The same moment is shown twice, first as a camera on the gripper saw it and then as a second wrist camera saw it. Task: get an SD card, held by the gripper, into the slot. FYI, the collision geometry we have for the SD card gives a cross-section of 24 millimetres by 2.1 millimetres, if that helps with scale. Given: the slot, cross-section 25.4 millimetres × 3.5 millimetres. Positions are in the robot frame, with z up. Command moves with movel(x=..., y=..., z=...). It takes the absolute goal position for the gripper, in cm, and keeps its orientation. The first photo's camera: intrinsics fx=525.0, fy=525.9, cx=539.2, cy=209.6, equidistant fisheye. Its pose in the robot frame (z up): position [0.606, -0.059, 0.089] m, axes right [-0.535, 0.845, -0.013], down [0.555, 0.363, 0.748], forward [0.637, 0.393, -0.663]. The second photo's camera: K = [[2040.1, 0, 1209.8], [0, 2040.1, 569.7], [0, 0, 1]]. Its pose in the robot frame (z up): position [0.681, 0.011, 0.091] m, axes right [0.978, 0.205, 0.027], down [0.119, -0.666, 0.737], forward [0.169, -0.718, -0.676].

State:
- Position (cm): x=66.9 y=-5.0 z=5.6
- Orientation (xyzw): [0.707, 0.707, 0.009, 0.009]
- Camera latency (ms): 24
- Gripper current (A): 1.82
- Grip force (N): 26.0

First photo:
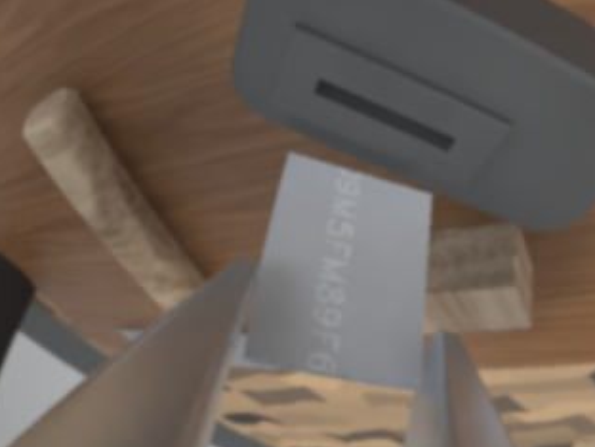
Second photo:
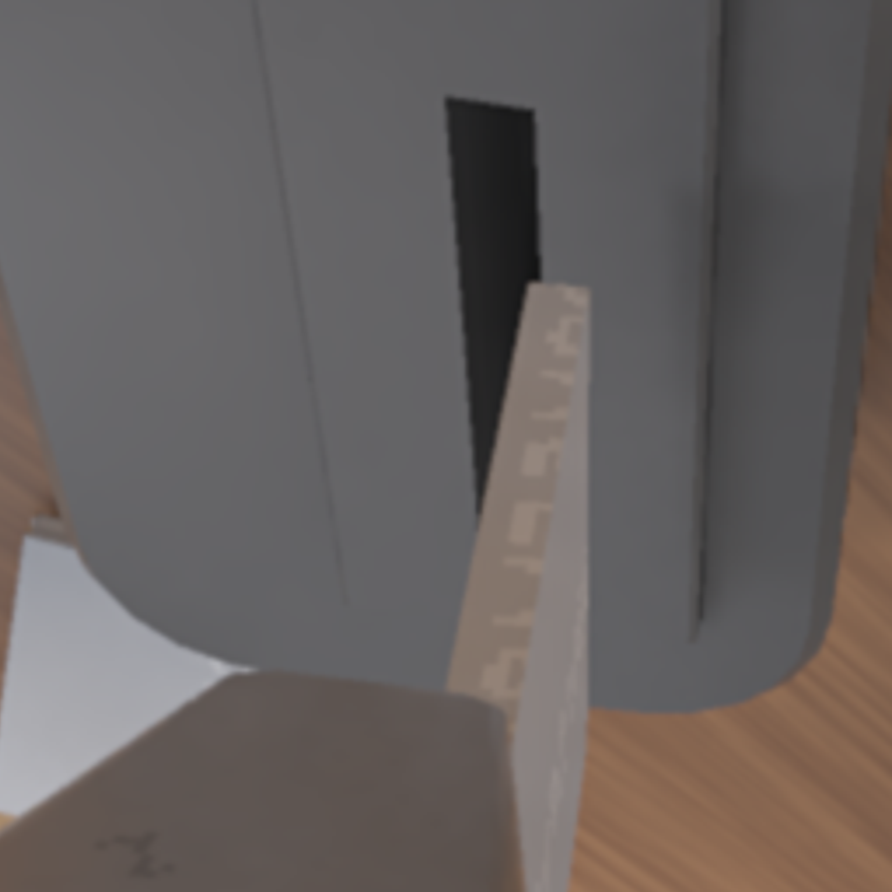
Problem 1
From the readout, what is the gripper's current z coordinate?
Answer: 5.6
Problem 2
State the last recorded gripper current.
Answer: 1.82 A
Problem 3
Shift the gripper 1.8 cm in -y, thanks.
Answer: movel(x=66.9, y=-6.8, z=5.6)
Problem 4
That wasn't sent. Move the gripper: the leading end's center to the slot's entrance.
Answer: movel(x=66.5, y=-5.0, z=4.5)
